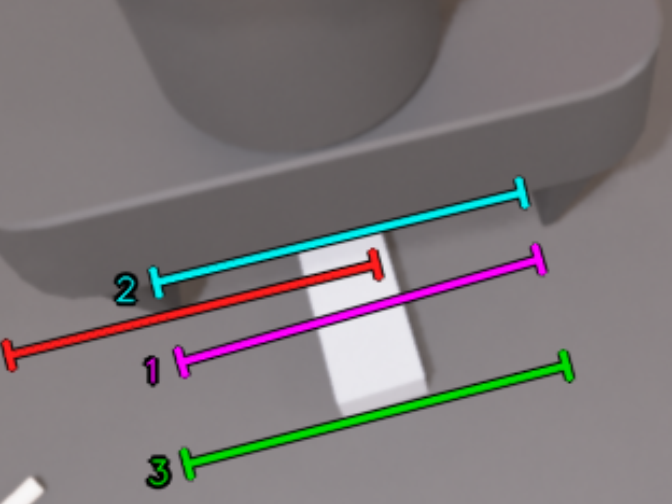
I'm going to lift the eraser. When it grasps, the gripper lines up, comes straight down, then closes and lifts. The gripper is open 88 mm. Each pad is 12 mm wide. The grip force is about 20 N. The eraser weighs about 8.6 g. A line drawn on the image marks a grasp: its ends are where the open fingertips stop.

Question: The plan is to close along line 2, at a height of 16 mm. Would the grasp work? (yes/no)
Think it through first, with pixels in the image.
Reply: Open fingertips: [156, 282] and [522, 192]
Way in: clear.
Between the pads: nothing. They close 5 mm short of it.
Answer: no
